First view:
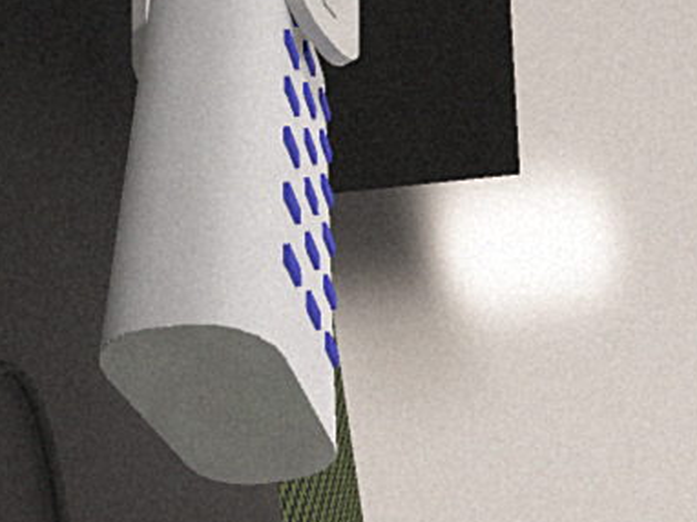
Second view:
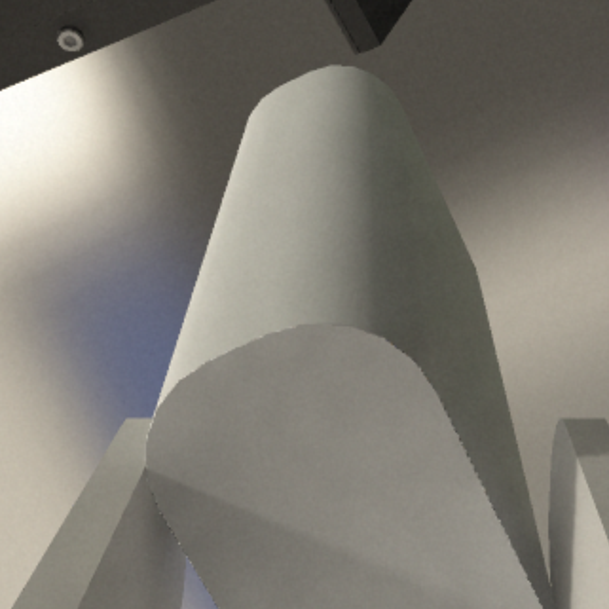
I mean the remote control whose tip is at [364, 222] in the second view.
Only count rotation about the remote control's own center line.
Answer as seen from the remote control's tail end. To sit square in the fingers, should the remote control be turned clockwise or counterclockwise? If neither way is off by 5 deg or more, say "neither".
clockwise

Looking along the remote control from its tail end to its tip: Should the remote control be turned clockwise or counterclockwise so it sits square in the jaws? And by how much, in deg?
clockwise, 25 deg

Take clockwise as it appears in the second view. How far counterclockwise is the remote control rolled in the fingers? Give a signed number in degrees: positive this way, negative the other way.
+25

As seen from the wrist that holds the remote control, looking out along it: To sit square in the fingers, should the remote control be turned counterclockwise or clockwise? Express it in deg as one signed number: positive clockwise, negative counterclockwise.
+25
